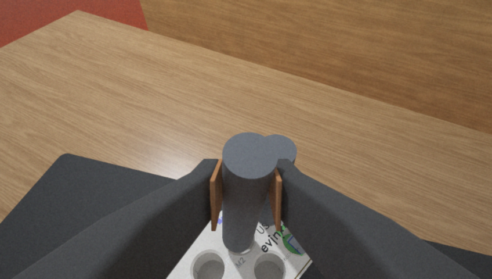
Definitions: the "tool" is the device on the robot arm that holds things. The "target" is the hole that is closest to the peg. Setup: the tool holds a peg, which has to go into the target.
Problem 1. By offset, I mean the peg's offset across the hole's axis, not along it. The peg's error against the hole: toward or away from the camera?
Toward
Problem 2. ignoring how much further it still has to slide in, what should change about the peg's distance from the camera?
make it farther
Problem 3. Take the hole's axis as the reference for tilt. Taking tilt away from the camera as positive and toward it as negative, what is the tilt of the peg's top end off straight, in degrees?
-2°
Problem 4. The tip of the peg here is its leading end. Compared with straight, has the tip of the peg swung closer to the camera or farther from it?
farther
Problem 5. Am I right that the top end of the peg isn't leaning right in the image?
No
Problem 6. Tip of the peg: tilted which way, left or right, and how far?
4° to the left
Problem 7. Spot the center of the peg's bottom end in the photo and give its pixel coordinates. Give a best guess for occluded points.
(237, 236)
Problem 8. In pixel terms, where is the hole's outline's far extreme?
(239, 222)
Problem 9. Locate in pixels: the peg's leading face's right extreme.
(252, 235)
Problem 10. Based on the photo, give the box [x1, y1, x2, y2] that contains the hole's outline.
[225, 223, 254, 253]
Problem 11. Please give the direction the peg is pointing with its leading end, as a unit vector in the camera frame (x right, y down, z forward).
[-0.07, 0.61, 0.79]
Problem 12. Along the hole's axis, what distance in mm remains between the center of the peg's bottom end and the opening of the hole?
Hard to tell at this size: about 3 to 29 mm. A closer look would settle it.
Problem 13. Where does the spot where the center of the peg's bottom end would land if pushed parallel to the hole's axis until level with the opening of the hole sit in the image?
(237, 240)
